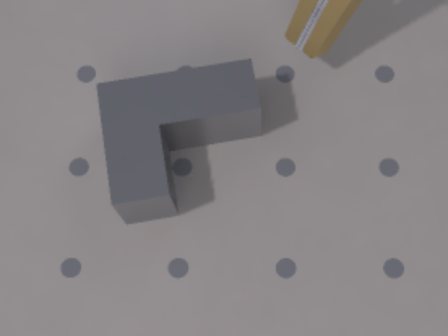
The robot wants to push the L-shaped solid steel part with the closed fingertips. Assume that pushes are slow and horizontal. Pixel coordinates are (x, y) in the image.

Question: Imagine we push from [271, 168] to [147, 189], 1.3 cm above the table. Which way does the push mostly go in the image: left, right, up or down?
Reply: left

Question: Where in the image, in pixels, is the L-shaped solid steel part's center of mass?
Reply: [169, 131]

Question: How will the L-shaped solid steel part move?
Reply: It slides, and turns clockwise by about 15° (seen from above).
